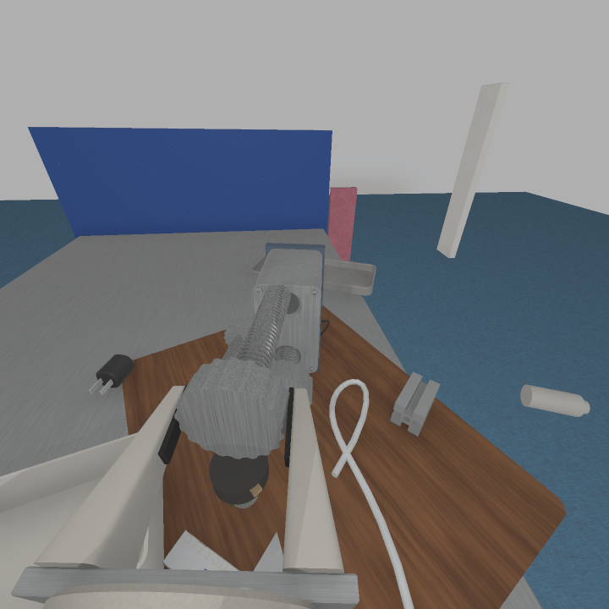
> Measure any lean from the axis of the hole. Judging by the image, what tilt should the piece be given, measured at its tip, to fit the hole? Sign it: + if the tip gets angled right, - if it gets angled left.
-3°
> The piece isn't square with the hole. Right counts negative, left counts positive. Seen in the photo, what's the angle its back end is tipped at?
3°
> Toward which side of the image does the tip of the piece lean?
Right
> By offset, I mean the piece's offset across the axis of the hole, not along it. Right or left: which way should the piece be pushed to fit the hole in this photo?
It should be pushed to the right.
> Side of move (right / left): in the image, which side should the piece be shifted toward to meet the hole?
Right
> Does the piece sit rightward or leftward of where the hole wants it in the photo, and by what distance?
Leftward, 7 mm
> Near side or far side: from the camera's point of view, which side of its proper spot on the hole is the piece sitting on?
Near side
